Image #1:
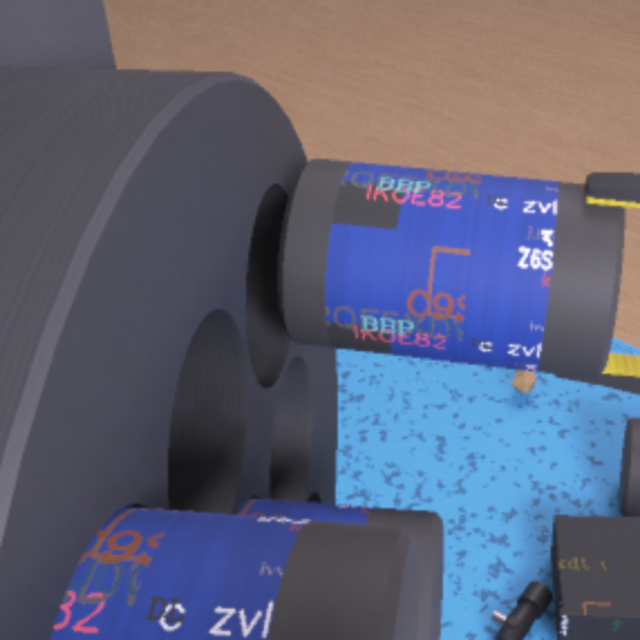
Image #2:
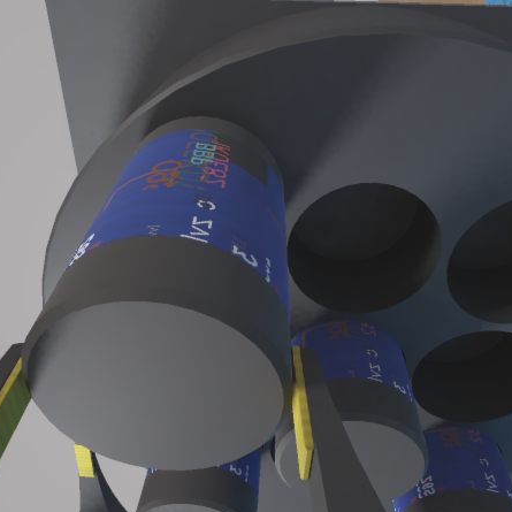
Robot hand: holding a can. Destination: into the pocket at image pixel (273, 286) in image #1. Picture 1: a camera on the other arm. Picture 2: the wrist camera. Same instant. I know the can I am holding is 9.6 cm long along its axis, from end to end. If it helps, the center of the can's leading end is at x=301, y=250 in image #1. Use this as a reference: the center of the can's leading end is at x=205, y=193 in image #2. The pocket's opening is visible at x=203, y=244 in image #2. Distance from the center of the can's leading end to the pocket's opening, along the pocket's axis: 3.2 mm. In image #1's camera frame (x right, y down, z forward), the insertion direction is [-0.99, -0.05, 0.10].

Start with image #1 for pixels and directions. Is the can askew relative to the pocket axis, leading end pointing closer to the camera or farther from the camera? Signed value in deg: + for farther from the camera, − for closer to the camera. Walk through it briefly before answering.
If it were straight, the can would be seen about 78° from end-on
It's seen about 77° from end-on
Its tail end leans 78 - 77 = 1° closer to the camera, so its leading end points farther from the camera
=> 1
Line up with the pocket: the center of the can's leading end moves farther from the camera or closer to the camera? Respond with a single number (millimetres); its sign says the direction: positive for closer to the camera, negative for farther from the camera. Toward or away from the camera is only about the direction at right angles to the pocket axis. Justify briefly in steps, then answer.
Image #1: leading end at x=301, y=250, pocket at x=273, y=286
Image #2: leading end at x=205, y=193, pocket at x=203, y=244
Let g be the gap along the axis, d the offset away from image #1's camera, and s the offset downward in image #1
s ≈ -11.2 mm
In image #1 it looks 8.1 mm out along the axis: 0.97 g + 0.24 d = 8.1
In image #2 it looks -18.1 mm out along the axis: 0.52 g - 0.82 d + 0.24 s = -18.1
Solving: g = 3.2 mm, d = 20.8 mm
=> 20.8
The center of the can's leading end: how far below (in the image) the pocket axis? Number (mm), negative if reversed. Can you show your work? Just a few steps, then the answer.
Leading end at x=301, y=250, pocket at x=273, y=286
Gap along the axis ≈ 3.2 mm
Pushed straight in, it lands at x=291, y=250
Its miss has a component of 36.7 px up in the image
Scale that way ≈ 3.29 px/mm
Offset = 36.7 / 3.29 = 11.2 mm
=> -11.2
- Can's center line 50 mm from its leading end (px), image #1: x=459, y=267
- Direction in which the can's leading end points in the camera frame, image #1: [-0.99, -0.11, 0.11]
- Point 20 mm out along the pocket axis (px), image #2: x=194, y=270
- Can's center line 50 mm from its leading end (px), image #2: x=186, y=272
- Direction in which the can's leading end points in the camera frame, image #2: [0.05, -0.61, 0.79]
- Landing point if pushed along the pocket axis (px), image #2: x=206, y=190
